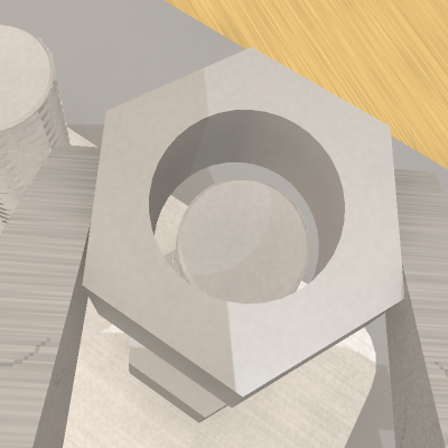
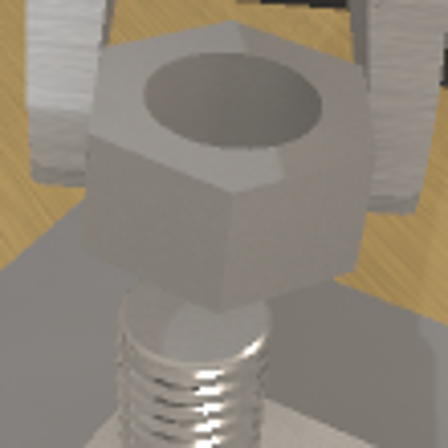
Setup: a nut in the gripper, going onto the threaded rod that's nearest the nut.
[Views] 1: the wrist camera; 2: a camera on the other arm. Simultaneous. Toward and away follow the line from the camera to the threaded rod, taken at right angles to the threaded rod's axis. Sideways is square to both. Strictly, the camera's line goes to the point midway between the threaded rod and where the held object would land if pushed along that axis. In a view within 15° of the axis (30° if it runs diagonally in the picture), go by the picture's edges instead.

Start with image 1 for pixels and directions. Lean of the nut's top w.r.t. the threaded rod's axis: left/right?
left
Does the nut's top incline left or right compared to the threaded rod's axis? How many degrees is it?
2 deg left
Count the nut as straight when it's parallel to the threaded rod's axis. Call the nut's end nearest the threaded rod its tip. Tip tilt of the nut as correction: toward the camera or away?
As correction, the tip should be tilted 2° toward the camera.
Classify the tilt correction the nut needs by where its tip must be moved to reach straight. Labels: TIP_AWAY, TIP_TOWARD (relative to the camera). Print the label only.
TIP_TOWARD
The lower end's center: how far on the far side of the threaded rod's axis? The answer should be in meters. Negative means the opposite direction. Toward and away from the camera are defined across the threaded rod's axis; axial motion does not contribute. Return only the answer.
-0.0043
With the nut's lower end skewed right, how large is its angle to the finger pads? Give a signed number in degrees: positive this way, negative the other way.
0
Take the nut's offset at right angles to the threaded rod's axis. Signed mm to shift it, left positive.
-0.9 mm
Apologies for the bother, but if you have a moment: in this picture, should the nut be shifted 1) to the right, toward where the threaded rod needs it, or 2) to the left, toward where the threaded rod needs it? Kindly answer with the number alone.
1
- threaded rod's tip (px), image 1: (244, 241)
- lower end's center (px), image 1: (237, 241)
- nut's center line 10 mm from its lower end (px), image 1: (242, 218)
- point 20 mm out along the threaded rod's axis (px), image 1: (265, 195)
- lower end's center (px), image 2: (220, 216)
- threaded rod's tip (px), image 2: (195, 312)
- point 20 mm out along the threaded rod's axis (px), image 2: (201, 185)
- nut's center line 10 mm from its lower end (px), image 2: (227, 148)
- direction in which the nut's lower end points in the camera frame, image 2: [0.00, 0.86, 0.50]
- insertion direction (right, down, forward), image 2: [0.05, 0.86, 0.51]
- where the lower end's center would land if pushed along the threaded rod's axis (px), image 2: (215, 293)
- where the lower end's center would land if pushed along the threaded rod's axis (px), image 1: (226, 266)
